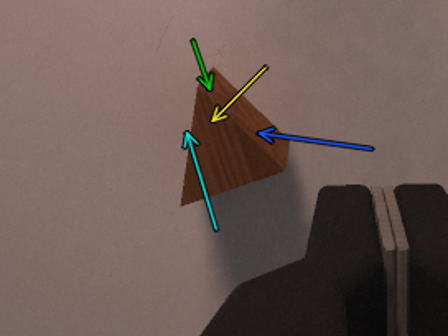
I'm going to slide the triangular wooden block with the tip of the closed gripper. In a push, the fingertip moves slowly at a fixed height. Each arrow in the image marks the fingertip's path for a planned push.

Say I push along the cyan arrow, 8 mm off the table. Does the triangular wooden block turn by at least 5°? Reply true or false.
true
